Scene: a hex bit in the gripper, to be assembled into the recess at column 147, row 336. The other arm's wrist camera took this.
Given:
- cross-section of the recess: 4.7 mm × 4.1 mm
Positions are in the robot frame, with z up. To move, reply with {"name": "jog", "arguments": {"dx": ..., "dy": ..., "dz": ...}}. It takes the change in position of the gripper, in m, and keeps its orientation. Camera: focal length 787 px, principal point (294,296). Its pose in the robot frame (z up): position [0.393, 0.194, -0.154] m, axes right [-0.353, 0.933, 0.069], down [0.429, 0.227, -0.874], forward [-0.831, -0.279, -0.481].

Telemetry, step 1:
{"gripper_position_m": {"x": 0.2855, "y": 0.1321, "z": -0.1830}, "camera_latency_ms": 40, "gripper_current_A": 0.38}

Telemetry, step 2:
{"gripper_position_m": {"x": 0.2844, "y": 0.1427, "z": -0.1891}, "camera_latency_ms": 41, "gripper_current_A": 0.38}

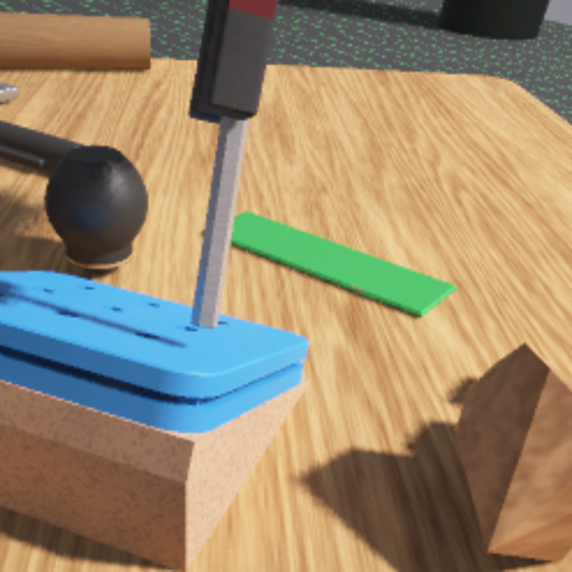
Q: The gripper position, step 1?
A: {"x": 0.2855, "y": 0.1321, "z": -0.1830}
